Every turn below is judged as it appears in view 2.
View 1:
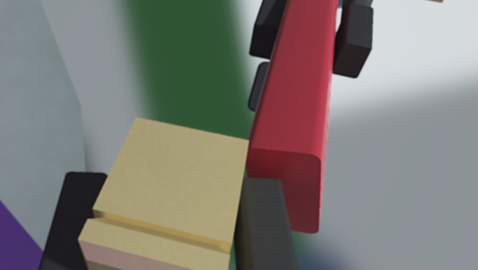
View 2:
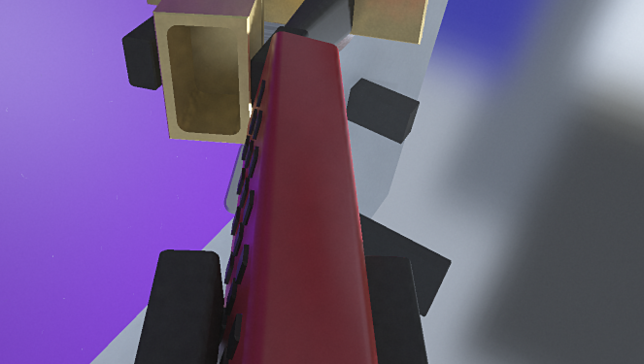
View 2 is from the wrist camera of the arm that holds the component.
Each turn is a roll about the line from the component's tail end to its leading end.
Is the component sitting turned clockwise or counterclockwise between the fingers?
Clockwise
